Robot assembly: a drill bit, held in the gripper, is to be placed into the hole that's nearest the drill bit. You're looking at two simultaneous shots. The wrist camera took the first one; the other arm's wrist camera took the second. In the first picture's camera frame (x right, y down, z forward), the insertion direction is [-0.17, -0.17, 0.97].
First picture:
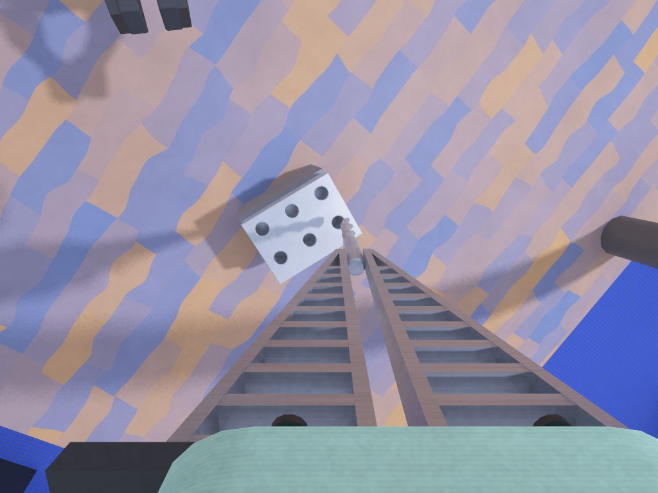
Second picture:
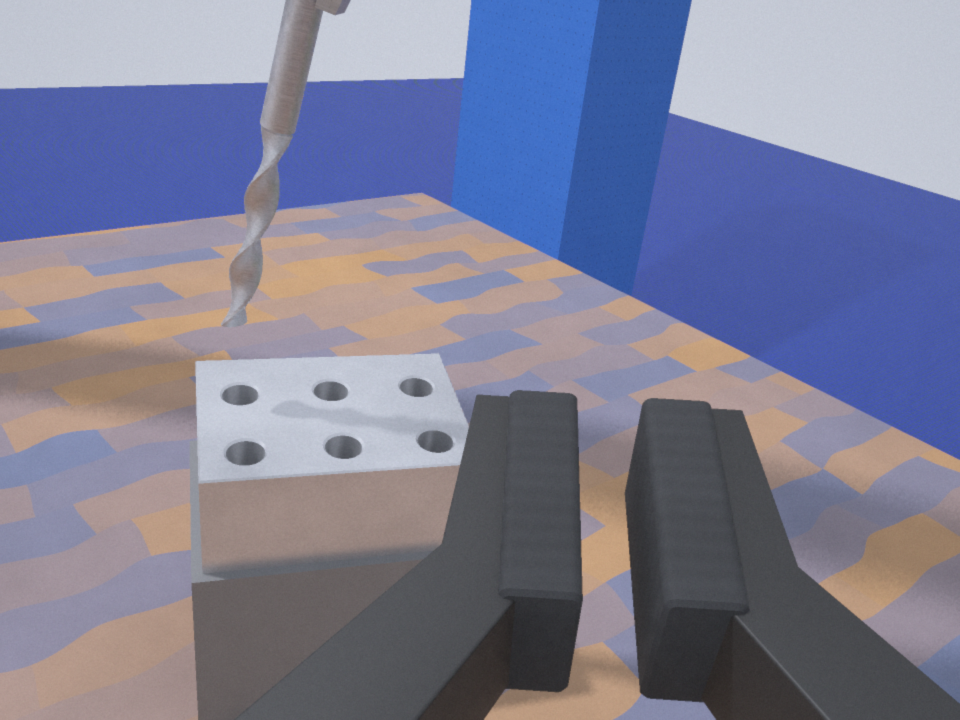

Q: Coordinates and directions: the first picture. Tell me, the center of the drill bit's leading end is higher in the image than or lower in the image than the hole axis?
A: Higher
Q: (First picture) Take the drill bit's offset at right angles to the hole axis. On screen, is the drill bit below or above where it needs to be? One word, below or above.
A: above
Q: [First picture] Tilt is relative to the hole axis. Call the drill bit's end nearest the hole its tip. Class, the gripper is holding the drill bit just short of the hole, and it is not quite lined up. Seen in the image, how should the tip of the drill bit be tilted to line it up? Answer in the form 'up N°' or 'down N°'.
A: down 5°
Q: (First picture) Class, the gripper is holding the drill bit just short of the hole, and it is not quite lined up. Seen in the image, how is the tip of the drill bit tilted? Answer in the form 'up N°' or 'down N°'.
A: up 5°
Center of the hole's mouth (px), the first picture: [338, 222]
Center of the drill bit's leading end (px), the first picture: [345, 222]
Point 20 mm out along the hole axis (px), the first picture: [343, 225]
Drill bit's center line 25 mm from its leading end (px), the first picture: [347, 230]
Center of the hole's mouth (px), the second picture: [240, 393]
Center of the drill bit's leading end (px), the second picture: [234, 322]
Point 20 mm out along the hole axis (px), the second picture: [239, 334]
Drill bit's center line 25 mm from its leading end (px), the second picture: [252, 240]
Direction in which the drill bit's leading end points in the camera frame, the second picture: [-0.32, 0.80, 0.50]
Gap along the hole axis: 25 mm
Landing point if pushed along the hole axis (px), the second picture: [235, 397]
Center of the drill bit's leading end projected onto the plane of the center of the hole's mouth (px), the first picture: [338, 219]
